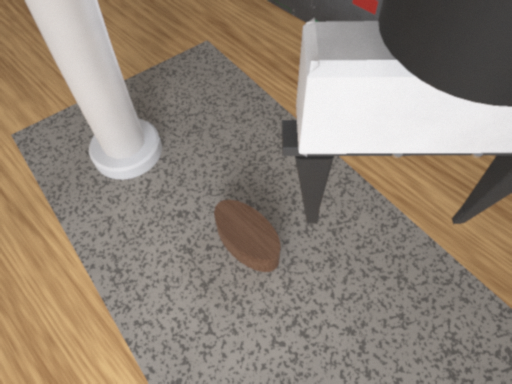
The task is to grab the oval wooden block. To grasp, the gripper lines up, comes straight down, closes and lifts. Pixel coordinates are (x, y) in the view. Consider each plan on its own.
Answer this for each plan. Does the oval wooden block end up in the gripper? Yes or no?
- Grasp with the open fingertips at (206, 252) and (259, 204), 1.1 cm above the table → Yes
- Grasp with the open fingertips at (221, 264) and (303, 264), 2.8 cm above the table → No
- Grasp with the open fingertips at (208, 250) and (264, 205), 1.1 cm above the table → Yes
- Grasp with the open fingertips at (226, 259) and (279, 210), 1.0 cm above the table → Yes
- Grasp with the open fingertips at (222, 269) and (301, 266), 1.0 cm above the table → No
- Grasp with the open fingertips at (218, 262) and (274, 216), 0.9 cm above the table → Yes
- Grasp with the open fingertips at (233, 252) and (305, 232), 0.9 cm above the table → No
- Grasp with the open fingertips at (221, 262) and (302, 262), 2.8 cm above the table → No
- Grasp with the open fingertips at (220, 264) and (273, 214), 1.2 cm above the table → Yes
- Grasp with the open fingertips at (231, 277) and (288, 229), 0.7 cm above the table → Yes
